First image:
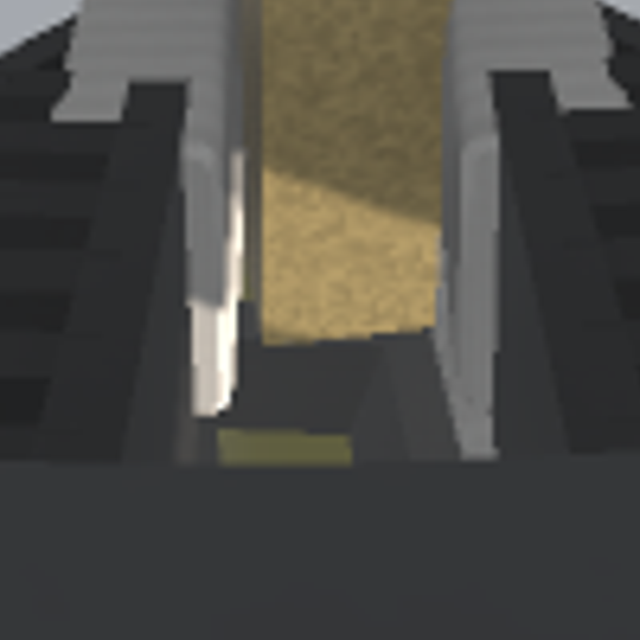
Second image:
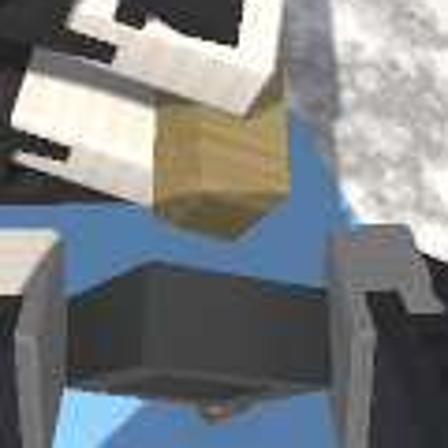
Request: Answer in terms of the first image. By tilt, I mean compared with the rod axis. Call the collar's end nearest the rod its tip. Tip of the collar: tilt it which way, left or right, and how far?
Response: 14° to the left

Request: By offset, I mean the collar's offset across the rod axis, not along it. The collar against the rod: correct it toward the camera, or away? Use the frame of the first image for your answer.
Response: away

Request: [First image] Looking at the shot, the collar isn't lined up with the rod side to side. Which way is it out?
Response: Left

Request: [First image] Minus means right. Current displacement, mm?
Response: 1 mm

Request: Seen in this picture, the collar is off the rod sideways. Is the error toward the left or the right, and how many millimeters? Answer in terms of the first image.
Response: Toward the left, 1 mm

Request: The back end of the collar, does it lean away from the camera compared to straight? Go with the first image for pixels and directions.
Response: Yes
